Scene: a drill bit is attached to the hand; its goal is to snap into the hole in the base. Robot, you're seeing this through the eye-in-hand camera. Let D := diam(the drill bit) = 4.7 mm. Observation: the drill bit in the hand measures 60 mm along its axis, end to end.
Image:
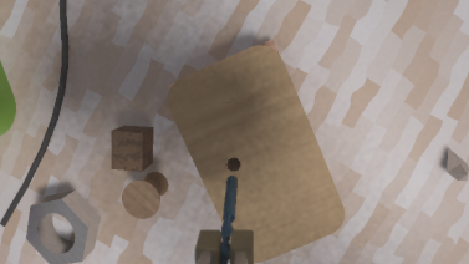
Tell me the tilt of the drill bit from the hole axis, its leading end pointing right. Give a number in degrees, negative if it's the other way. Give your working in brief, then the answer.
Leading end at (232, 179)
50 mm back along its center line: (224, 261)
If it were straight, that would be at (222, 217)
The difference has a component of 0.6 px right
At about 3.09 px/mm, that's 0.6 / 3.09 = 0.2 mm
Its tail end leans asin(0.2 / 50) = 0° that way
=> 0

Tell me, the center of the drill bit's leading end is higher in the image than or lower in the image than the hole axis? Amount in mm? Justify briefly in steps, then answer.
Leading end at (232, 179), hole at (233, 164)
Gap along the axis ≈ 18.8 mm
Pushed straight in, it lands at (234, 170)
Its miss has a component of 5.5 px down in the image
Scale that way ≈ 2.08 px/mm
Offset = 5.5 / 2.08 = 2.6 mm
=> 2.6 mm lower

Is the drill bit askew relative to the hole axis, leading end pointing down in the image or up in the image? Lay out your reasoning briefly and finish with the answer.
Leading end at (232, 179)
50 mm back along its center line: (224, 261)
If it were straight, that would be at (222, 217)
The difference has a component of 48.0 px down in the image
At about 2.86 px/mm, that's 48.0 / 2.86 = 16.8 mm
Its tail end leans asin(16.8 / 50) = 20° that way, so its leading end points up in the image
=> Up
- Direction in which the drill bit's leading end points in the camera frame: [0.01, -0.50, 0.87]
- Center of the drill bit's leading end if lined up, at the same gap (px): (230, 173)
